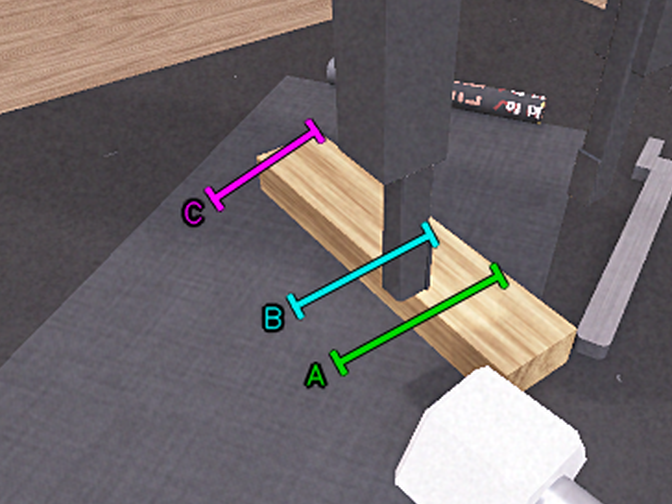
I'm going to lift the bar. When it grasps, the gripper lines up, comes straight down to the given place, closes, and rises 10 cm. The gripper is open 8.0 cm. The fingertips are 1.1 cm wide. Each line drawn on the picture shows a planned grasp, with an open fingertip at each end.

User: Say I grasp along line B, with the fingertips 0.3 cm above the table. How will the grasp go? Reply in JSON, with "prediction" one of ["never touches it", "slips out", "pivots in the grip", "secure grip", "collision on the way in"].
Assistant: {"prediction": "secure grip"}
